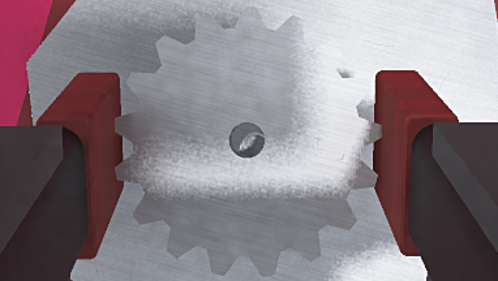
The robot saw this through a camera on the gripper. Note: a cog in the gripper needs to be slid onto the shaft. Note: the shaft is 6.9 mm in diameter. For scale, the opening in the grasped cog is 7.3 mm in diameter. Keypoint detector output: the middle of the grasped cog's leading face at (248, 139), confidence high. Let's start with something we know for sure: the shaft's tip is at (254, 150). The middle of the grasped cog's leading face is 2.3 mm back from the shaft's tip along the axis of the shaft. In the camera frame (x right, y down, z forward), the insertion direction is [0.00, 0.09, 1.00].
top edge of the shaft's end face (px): (254, 134)
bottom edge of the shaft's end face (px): (254, 166)
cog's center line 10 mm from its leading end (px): (247, 139)
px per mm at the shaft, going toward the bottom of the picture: 4.5
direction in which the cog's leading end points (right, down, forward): [0.01, 0.10, 1.00]
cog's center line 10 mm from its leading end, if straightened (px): (247, 140)
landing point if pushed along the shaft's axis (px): (248, 138)

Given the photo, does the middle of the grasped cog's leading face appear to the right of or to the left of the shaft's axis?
left

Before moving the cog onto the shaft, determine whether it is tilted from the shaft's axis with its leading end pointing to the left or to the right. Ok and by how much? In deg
right, 1 deg

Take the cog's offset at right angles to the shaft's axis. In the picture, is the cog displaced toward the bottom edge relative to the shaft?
No

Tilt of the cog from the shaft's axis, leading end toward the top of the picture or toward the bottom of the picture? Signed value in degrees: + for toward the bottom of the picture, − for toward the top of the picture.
0
